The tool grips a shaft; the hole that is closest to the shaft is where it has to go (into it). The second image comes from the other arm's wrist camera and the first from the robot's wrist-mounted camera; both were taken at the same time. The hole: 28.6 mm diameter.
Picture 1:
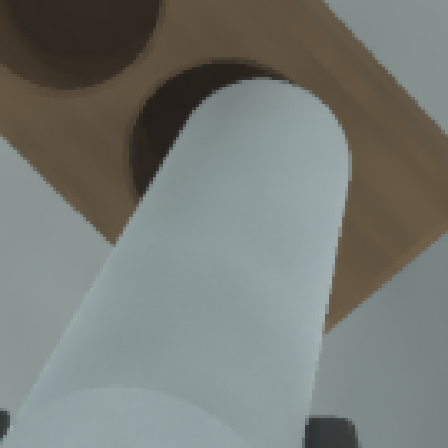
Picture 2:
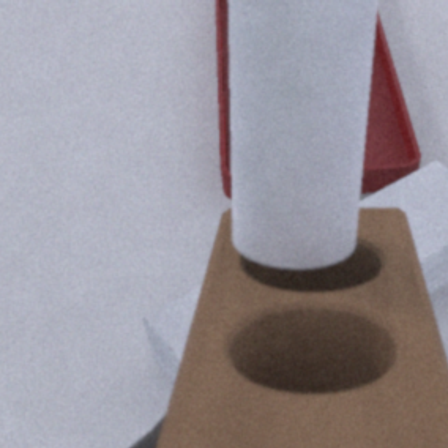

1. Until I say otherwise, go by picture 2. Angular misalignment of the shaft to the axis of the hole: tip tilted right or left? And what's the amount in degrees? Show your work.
Tip at (294, 239)
30 mm back along its center line: (299, 92)
If it were straight, that would be at (291, 89)
The difference has a component of 7.8 px right
At about 5.33 px/mm, that's 7.8 / 5.33 = 1.5 mm
Its back end leans asin(1.5 / 30) = 3° that way, so its tip points left
Final answer: left, 3°
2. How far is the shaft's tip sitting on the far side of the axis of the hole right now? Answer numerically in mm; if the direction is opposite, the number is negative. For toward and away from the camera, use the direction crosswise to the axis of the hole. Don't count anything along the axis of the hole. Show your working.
Picture 2: tip at (294, 239), hole at (313, 259)
Picture 1: tip at (262, 166), hole at (223, 158)
Let g be the gap along the axis, d the offset away from picture 2's camera, and s the offset to the right in picture 2
s ≈ -3.9 mm
In picture 2 it looks 4.2 mm out along the axis: 0.91 g + 0.41 d + 0.01 s = 4.2
In picture 1 it looks 5.9 mm across the axis (right is positive): 0.8 d - 0.6 s = 5.9
Solving: g = 2.7 mm, d = 4.4 mm
Final answer: 4.4
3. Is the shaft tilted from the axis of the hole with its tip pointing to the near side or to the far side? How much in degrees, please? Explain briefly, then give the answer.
If it were straight, the shaft would be seen about 67° from end-on
It's seen about 64° from end-on
Its back end leans 67 - 64 = 3° to the near side, so its tip points to the far side
Final answer: far side, 3°
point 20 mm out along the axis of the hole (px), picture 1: (216, 198)
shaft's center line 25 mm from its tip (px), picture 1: (243, 216)
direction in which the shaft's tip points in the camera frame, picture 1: [0.20, -0.40, 0.89]
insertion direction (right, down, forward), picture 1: [0.13, -0.41, 0.90]
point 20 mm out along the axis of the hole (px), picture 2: (312, 163)
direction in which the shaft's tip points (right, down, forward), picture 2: [-0.04, 0.80, 0.60]
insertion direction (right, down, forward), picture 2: [0.01, 0.83, 0.55]
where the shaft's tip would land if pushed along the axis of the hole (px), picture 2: (294, 250)
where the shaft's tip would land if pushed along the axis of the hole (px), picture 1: (262, 161)
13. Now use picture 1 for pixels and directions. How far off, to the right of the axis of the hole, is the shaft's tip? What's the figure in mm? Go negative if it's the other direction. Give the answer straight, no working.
5.9
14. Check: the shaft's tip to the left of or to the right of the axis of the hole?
right
